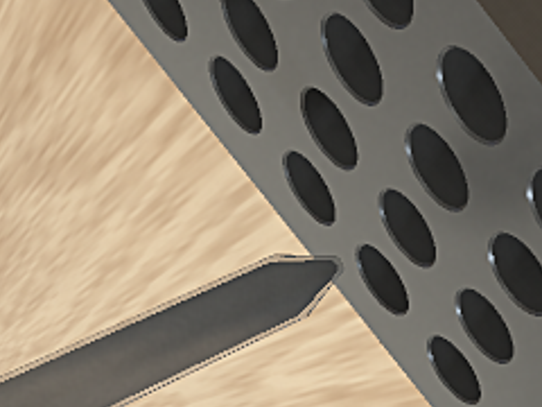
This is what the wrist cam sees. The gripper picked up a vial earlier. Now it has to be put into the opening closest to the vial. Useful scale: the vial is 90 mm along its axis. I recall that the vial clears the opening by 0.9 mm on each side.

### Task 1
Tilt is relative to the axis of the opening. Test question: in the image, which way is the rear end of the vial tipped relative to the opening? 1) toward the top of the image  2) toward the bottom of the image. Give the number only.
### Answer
1
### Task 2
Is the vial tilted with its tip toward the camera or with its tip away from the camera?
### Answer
It's tilted 5° with its tip away from the camera.
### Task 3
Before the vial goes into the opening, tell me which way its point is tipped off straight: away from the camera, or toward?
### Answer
Away
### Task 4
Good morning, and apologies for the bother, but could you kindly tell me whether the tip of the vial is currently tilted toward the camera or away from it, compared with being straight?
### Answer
Away
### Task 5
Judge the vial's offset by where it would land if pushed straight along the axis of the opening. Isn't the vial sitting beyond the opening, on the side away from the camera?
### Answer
Yes
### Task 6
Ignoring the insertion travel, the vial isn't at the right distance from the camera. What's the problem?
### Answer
It's too far from the camera.
